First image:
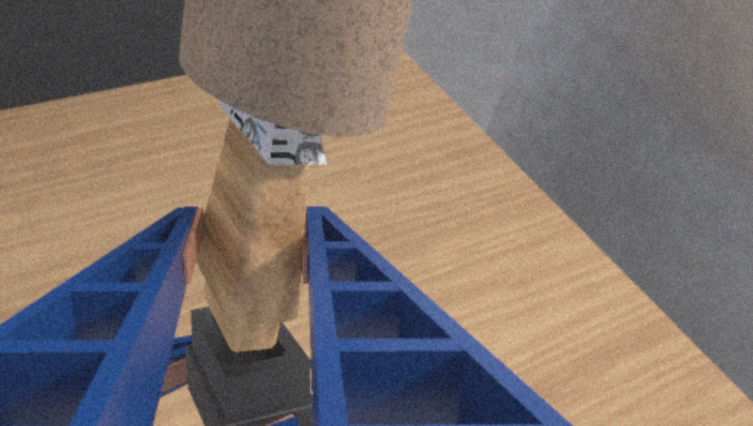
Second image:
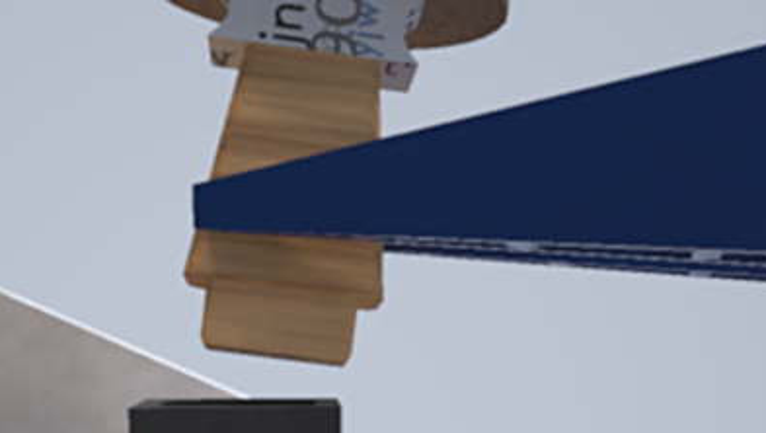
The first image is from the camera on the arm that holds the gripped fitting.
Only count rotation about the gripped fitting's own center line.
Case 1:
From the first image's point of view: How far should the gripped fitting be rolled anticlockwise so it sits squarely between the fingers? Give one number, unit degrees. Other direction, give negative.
-22
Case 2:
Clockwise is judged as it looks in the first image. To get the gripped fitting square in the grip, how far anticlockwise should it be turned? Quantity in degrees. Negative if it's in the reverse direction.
-22
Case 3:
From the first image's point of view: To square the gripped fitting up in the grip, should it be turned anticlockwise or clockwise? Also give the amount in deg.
22° clockwise
